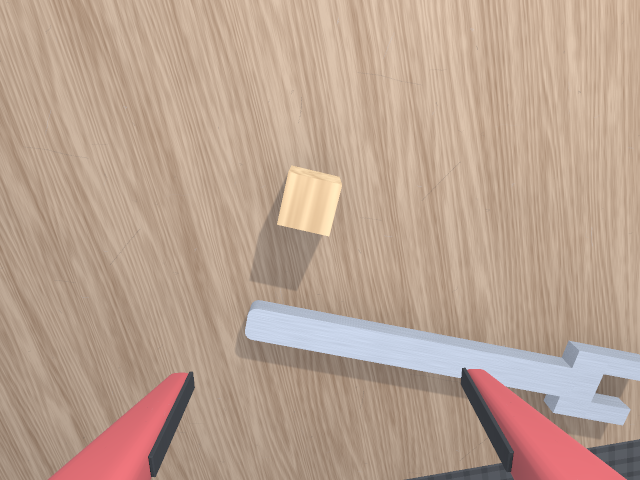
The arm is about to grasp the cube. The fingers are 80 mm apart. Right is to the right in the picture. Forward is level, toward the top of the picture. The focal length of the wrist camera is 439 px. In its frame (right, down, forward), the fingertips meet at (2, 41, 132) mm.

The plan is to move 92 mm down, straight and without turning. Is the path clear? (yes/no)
yes

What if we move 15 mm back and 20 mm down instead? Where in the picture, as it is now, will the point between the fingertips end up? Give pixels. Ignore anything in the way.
(326, 381)

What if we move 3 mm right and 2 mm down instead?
(337, 373)
